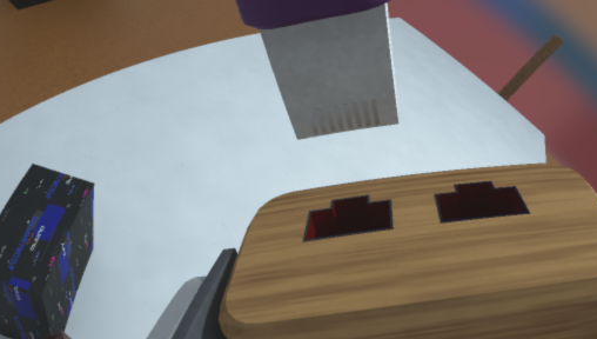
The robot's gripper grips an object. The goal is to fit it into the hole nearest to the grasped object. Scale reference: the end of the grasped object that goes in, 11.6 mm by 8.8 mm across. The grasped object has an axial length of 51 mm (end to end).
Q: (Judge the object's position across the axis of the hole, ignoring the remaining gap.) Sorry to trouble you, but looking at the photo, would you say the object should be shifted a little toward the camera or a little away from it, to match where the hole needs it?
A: away

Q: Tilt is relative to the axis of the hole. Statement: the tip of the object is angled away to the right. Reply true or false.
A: true

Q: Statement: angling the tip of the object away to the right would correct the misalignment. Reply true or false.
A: false

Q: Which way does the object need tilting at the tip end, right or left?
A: Left

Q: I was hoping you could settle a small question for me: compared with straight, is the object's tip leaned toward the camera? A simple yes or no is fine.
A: No

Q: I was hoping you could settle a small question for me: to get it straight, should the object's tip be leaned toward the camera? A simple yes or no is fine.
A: Yes

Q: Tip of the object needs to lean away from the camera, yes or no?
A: No

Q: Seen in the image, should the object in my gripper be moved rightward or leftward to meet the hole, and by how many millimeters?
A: Leftward, 2 mm

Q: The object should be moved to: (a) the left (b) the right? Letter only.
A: a
